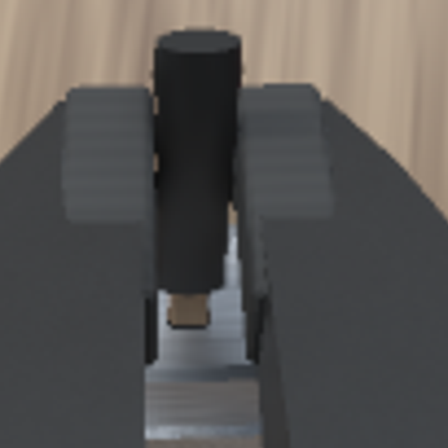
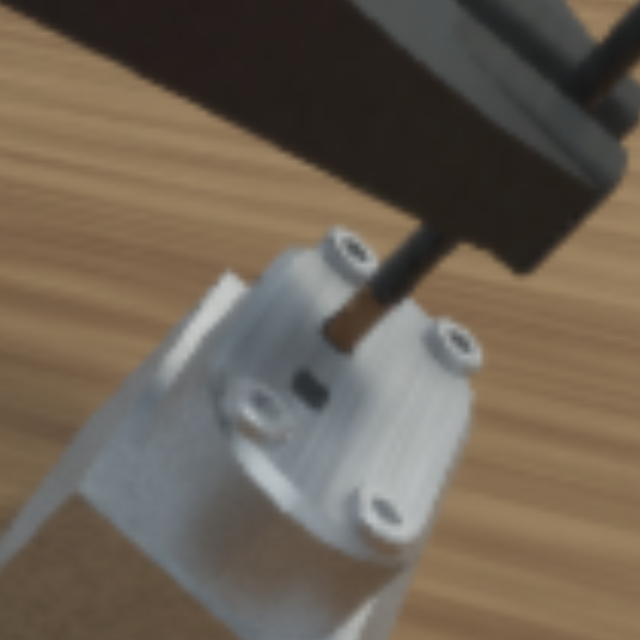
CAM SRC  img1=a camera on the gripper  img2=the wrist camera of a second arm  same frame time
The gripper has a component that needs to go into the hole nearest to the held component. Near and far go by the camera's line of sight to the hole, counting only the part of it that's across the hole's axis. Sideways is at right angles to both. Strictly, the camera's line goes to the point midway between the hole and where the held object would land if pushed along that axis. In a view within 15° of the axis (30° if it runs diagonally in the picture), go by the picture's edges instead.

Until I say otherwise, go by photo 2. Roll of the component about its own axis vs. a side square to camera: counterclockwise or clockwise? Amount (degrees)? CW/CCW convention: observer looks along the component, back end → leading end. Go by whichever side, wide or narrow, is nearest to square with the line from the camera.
Hard to tell from this view: probably between 15° clockwise and 41° counterclockwise. I'd look again from closer, or from another side.
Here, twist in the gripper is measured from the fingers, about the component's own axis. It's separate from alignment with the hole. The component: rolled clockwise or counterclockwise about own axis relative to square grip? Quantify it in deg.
Can't tell exactly from this view: probably between 13° clockwise and 15° counterclockwise. I'd look again from closer, or from another side.
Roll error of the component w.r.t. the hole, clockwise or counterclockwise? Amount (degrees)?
Unclear from this view: somewhere between 19° clockwise and 10° counterclockwise. A closer look or another angle would help.
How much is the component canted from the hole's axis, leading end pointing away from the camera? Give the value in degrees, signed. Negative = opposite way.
0
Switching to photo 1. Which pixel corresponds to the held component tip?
[188, 315]
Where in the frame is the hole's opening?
[188, 316]
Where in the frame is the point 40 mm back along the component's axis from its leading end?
[197, 67]
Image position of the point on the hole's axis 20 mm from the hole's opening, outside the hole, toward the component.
[192, 208]
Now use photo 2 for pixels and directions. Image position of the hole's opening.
[339, 335]
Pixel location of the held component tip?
[340, 334]
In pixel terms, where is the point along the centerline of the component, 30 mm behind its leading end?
[563, 108]
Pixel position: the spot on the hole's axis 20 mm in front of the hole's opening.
[485, 187]
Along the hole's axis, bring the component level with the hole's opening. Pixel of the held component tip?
[339, 335]
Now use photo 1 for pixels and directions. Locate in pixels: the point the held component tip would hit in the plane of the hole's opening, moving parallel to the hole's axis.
[188, 316]
